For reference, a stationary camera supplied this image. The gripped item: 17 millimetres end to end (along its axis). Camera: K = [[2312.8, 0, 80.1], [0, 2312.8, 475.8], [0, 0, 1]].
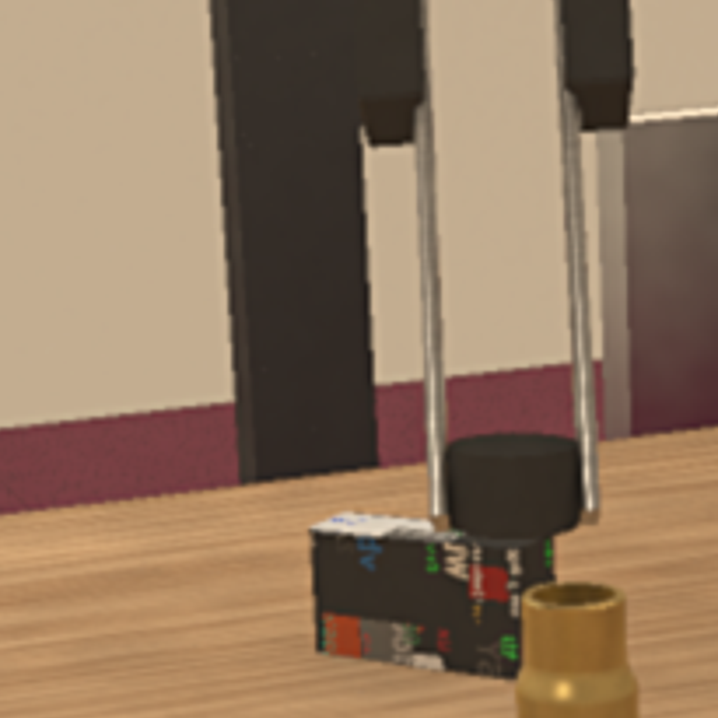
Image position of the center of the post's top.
[573, 594]
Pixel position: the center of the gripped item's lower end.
[513, 525]
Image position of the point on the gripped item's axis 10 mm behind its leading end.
[513, 476]
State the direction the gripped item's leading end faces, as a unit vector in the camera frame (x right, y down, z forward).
[0.05, 0.98, 0.19]
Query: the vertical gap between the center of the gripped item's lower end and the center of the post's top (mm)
14.6
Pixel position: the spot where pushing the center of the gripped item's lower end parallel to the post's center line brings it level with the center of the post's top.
[516, 595]
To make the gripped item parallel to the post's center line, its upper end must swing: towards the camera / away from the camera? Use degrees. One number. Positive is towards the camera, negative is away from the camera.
1
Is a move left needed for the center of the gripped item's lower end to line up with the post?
no
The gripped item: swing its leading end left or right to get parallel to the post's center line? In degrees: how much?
2° right
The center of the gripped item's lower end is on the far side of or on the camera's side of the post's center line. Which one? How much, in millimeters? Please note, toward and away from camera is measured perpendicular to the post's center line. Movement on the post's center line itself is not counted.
Can't tell exactly from this view: somewhere between 4.0 mm to the camera's side and 8.0 mm to the far side. A closer look or another angle would help.
